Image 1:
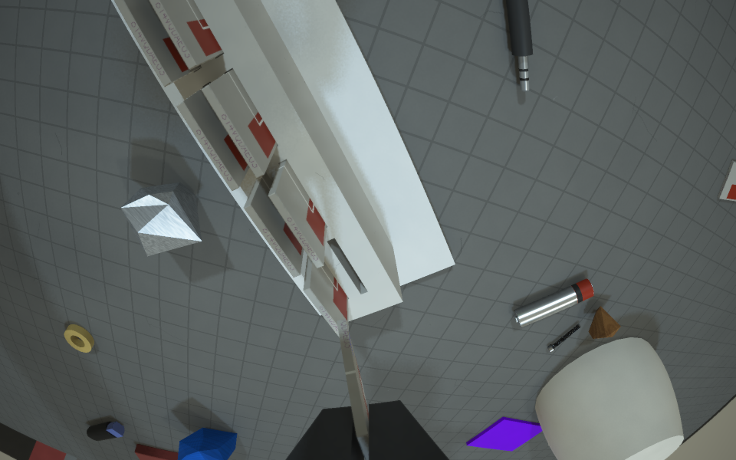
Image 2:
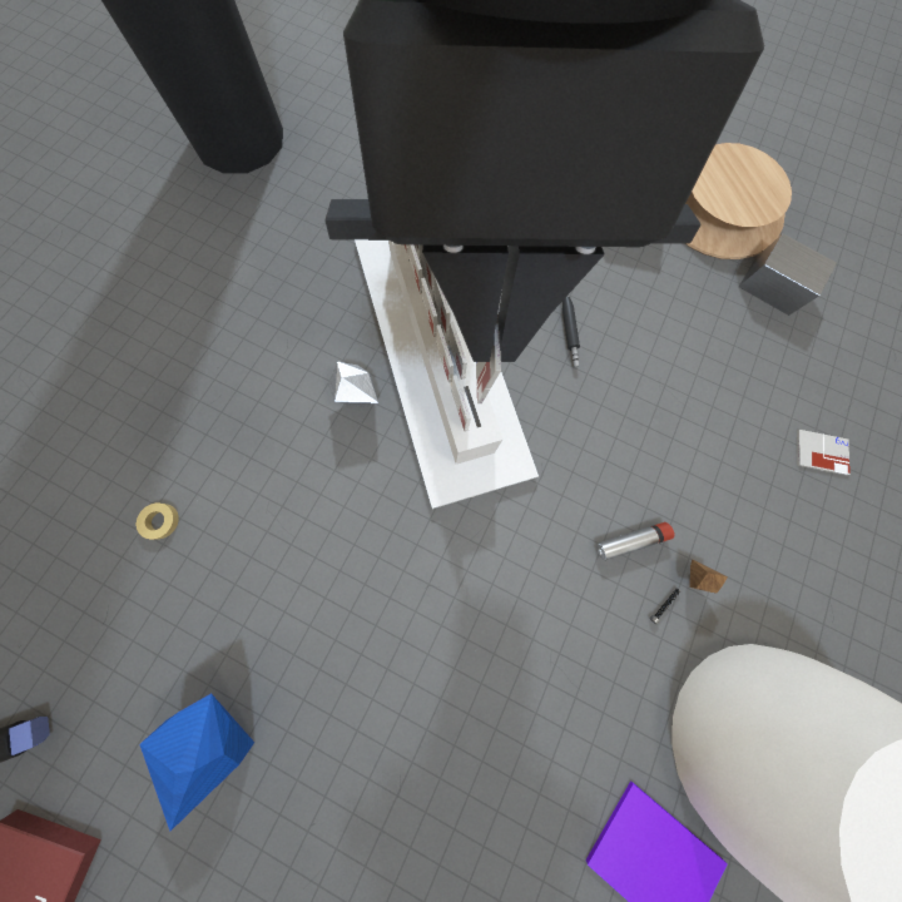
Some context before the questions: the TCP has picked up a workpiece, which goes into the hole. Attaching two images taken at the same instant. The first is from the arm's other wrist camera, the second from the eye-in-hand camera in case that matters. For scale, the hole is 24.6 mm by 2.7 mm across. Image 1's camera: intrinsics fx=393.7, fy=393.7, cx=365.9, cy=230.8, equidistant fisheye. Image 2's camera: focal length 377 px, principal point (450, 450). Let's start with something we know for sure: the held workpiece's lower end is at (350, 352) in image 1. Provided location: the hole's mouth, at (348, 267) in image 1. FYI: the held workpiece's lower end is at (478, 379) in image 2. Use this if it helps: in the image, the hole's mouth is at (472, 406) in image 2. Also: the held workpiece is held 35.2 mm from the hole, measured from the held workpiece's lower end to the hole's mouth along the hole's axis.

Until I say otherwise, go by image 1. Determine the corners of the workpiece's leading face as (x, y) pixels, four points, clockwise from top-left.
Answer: (336, 320), (345, 318), (361, 379), (354, 381)
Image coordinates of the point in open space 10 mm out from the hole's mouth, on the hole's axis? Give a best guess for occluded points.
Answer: (348, 288)
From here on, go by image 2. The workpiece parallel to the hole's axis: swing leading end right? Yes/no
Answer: Yes
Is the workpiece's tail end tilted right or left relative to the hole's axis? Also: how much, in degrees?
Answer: 6° right
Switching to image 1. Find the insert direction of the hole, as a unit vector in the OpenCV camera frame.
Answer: [-0.05, -0.54, 0.84]
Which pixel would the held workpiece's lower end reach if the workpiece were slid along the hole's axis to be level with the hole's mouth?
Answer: (348, 267)
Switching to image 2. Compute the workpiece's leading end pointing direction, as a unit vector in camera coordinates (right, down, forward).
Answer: [-0.15, 0.26, 0.95]
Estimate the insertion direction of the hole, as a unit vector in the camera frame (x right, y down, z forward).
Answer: [-0.02, 0.23, 0.97]
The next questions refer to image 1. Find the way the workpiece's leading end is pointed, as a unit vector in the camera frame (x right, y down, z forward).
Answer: [-0.16, -0.49, 0.86]
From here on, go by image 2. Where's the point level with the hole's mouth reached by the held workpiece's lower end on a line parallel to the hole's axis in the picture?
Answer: (472, 406)
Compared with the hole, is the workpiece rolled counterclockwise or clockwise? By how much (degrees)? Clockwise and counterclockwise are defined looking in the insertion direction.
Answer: 16° clockwise
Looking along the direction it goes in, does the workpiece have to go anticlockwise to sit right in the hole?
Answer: Yes
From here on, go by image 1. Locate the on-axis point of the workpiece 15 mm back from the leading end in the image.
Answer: (359, 399)
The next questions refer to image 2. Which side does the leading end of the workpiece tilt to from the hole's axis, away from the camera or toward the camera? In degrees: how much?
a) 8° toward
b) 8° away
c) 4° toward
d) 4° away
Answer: c
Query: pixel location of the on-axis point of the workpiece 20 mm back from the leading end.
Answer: (489, 357)
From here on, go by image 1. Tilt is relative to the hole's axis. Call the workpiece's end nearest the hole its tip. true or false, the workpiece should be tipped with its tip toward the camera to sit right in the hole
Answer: true
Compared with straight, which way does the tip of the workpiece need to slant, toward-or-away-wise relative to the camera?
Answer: Toward the camera
